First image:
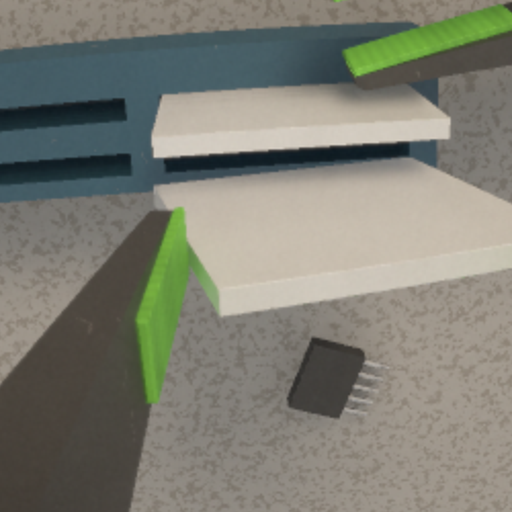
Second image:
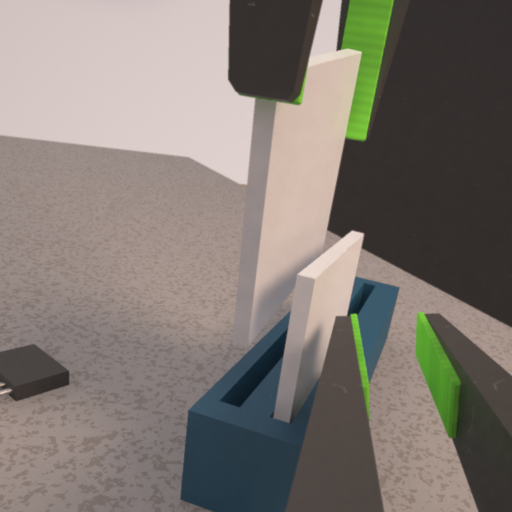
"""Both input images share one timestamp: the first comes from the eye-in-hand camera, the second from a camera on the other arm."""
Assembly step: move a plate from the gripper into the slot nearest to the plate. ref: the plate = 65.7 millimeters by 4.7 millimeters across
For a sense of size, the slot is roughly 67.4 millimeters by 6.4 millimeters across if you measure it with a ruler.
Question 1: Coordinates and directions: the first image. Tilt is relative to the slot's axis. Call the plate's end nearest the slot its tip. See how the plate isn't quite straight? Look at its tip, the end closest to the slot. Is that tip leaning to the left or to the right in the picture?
Left
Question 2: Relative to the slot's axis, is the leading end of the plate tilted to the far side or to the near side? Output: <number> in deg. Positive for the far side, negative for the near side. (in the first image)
0
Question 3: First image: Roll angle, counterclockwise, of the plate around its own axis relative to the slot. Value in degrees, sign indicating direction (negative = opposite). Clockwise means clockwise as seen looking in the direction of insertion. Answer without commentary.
-1
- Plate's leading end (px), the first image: (287, 179)
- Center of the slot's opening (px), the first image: (288, 153)
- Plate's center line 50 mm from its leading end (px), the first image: (368, 239)
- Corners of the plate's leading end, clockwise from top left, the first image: (153, 185), (409, 157), (409, 174), (154, 204)
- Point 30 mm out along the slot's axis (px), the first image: (300, 187)
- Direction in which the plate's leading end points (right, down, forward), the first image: [-0.28, -0.25, 0.93]
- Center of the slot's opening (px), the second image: (271, 357)
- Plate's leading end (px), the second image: (284, 290)
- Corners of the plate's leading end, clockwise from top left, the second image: (310, 249), (322, 253), (247, 347), (232, 342)
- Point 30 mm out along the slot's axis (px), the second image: (284, 273)
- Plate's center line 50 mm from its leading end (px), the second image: (308, 136)
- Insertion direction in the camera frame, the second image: [-0.17, 0.91, 0.37]
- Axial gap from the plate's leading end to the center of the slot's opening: 24 mm
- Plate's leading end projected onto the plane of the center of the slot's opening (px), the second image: (274, 354)
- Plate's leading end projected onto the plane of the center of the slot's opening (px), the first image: (279, 153)
